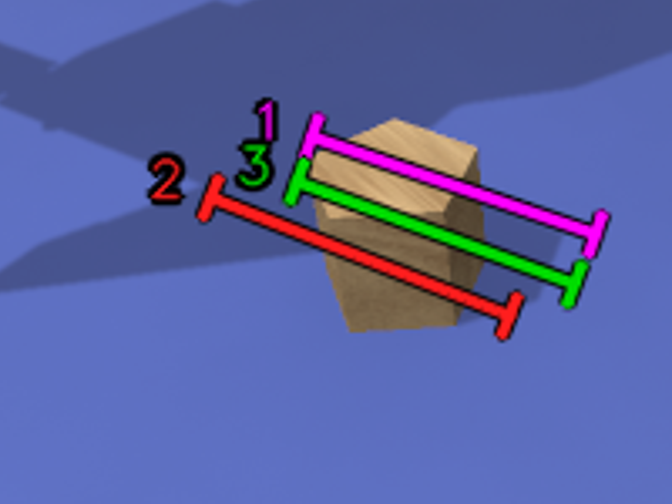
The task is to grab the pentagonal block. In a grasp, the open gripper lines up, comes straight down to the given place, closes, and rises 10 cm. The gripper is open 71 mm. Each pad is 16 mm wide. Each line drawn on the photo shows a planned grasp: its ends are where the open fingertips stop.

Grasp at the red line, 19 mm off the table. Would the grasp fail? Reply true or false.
true
